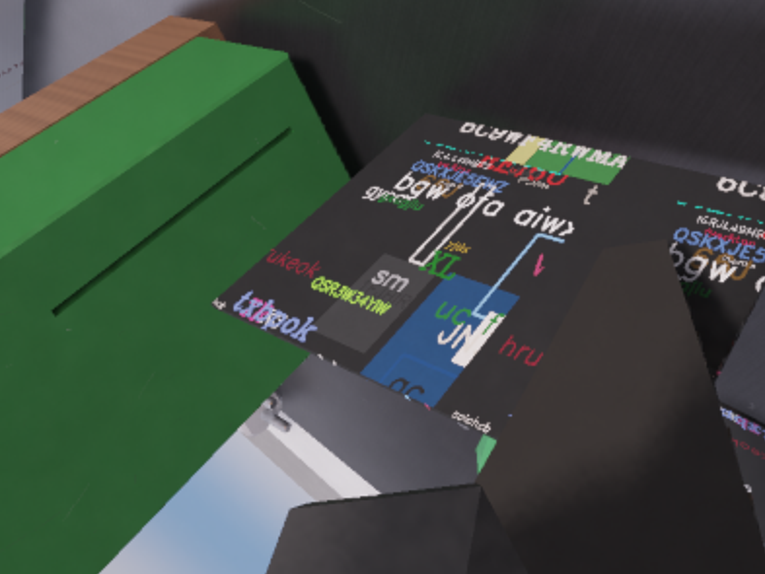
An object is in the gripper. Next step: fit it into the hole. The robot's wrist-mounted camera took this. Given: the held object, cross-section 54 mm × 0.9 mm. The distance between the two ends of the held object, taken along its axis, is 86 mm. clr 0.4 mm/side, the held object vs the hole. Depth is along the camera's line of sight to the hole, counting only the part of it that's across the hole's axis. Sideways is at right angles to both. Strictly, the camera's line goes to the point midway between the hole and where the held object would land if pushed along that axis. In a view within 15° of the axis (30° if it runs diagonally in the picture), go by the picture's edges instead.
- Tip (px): (331, 198)
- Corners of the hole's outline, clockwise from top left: (54, 307), (287, 128), (290, 134), (59, 313)
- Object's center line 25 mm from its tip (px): (424, 228)

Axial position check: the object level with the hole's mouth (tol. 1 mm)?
No
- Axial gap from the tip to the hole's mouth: 32.6 mm
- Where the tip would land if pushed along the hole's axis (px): (229, 167)
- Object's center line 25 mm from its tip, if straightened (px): (424, 227)
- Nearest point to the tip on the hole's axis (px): (287, 249)

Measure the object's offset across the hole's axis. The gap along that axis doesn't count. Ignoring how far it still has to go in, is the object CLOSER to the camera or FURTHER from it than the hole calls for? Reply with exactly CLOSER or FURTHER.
FURTHER

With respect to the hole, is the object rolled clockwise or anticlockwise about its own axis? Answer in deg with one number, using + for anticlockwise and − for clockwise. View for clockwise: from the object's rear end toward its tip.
0

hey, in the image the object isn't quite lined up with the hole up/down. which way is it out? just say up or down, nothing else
up

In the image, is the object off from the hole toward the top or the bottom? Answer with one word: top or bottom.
top
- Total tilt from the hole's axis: 0°
